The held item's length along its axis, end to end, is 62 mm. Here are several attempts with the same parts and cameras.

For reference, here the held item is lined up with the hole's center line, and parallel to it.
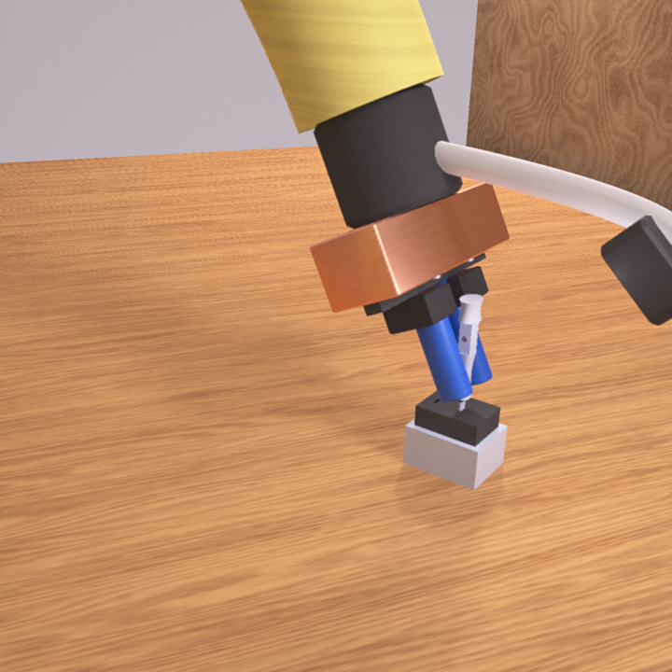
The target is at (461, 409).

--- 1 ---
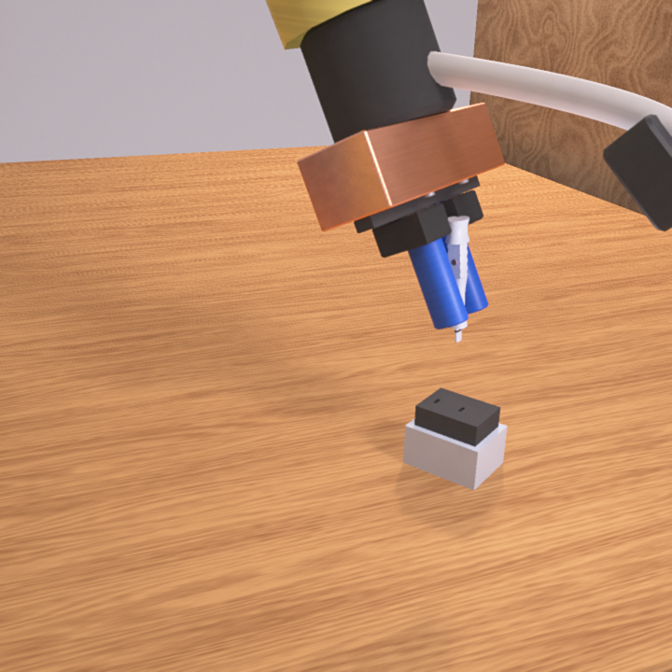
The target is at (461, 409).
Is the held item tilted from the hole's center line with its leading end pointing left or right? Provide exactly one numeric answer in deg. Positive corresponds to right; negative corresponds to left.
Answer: 5

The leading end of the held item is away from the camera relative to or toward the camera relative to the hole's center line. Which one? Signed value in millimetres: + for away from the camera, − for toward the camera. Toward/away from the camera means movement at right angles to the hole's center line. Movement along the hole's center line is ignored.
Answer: -4

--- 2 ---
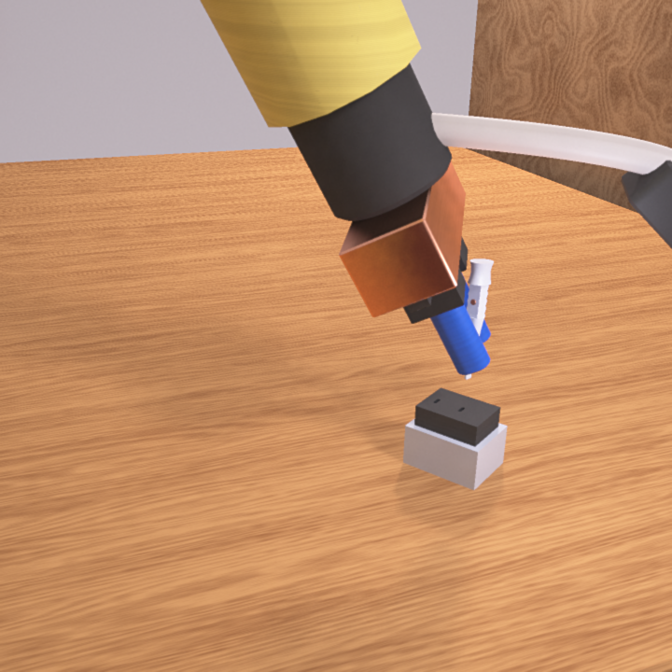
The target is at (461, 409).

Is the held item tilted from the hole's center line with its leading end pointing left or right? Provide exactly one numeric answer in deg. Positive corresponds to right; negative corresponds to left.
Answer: -2

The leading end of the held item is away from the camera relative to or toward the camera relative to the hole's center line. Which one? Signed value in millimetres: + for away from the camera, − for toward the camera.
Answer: 4

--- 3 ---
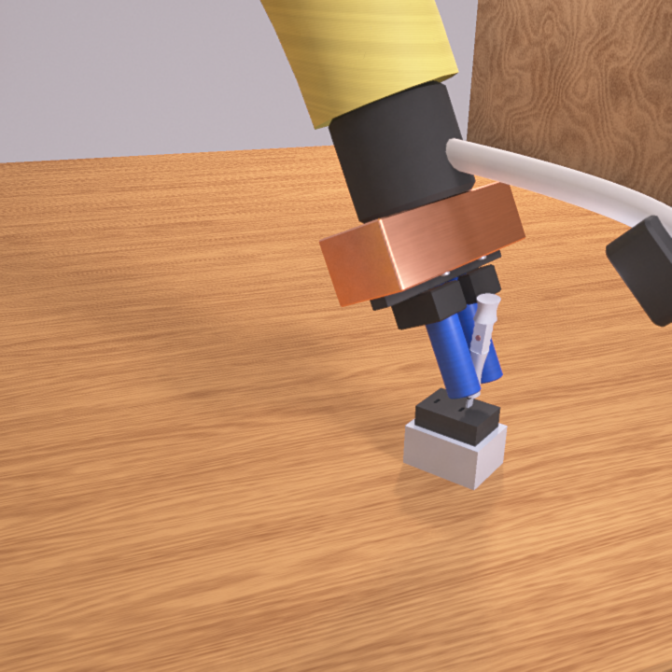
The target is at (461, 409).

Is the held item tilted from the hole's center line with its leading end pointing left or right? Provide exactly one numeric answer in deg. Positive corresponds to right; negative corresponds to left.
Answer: -4

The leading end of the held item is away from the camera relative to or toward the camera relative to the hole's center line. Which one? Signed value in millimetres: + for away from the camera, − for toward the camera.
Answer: 2

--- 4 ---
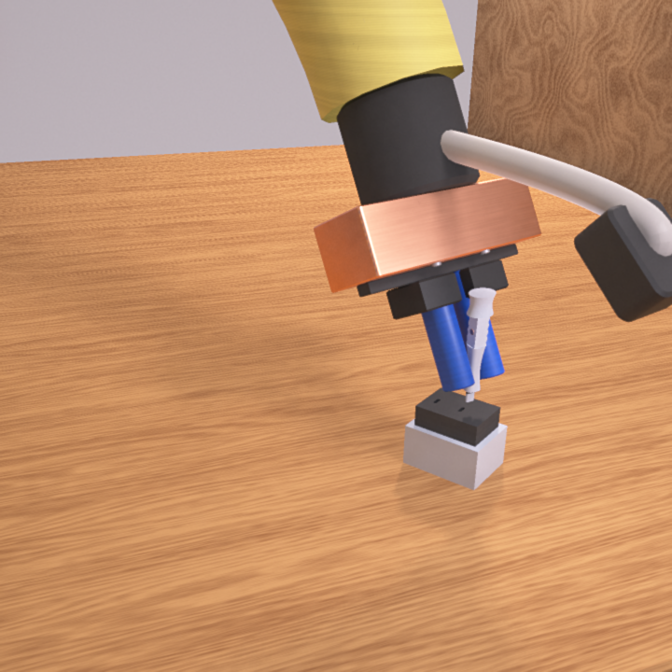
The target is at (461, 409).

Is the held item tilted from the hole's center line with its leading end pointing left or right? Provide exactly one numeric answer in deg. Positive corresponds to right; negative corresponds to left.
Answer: -1

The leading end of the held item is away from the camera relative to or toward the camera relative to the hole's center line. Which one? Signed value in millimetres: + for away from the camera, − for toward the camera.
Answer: 0
